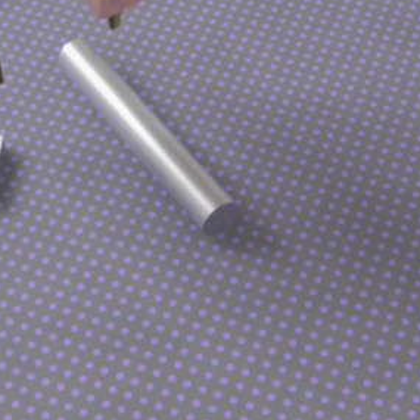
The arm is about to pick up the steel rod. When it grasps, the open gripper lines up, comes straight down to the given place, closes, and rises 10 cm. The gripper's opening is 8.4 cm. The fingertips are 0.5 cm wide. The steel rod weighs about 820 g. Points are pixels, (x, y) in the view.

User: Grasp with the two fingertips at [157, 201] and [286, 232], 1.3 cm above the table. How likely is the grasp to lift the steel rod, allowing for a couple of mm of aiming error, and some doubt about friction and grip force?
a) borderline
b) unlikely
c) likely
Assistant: b
